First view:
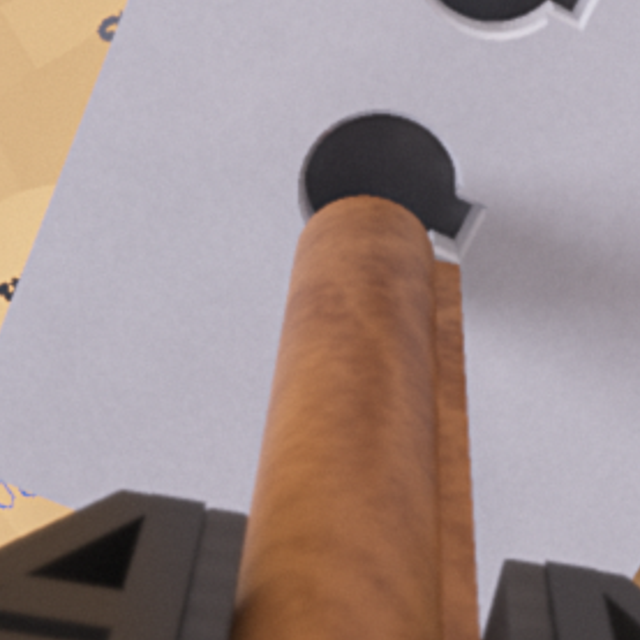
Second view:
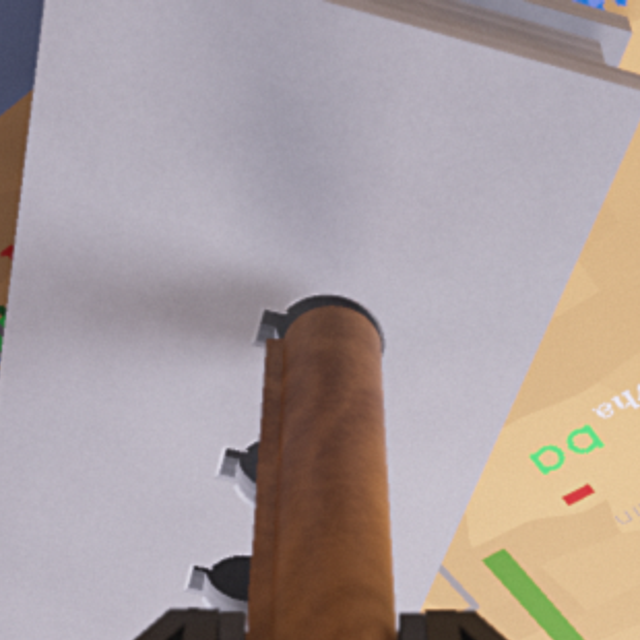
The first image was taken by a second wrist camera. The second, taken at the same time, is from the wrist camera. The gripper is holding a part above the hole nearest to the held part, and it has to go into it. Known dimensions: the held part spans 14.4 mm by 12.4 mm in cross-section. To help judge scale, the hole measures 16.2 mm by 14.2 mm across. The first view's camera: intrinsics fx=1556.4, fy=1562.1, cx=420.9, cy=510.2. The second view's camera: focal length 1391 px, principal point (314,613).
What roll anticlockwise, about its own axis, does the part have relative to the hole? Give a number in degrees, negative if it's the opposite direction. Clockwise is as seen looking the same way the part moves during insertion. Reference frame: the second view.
15
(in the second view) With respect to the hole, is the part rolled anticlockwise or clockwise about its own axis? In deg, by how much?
anticlockwise, 15°
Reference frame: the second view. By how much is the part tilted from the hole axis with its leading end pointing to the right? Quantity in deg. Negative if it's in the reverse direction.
-2
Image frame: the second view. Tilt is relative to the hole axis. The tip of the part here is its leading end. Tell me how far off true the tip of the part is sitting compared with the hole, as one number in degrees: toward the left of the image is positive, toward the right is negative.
2°
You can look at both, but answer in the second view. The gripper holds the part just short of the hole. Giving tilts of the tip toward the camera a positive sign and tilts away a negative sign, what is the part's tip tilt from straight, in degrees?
-4°
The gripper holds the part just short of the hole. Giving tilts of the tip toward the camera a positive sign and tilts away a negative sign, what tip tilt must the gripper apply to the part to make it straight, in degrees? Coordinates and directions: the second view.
+4°
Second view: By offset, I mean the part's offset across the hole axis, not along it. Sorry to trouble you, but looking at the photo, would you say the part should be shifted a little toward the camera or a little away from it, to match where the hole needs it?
away
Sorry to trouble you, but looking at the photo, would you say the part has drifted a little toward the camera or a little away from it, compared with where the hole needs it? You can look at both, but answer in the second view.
toward
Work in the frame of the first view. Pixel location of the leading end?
(365,260)
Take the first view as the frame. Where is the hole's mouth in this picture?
(381,193)
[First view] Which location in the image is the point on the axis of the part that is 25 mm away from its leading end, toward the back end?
(355,392)
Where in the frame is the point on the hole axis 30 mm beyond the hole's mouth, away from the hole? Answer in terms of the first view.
(389,314)
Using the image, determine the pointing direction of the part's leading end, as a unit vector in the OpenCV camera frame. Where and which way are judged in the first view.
[0.00, -0.53, 0.85]
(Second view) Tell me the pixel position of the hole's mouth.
(326,343)
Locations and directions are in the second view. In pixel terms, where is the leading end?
(331,347)
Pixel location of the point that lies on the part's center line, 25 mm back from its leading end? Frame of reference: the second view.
(332,461)
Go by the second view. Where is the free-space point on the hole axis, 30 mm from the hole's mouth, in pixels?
(318,489)
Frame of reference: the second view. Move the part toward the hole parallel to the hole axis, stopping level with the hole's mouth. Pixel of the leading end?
(333,316)
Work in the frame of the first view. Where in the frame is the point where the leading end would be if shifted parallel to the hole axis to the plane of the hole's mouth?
(364,234)
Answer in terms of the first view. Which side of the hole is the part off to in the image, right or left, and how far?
Left, 2 mm
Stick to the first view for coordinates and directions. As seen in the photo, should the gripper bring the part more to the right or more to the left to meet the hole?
It should bring it more to the right.
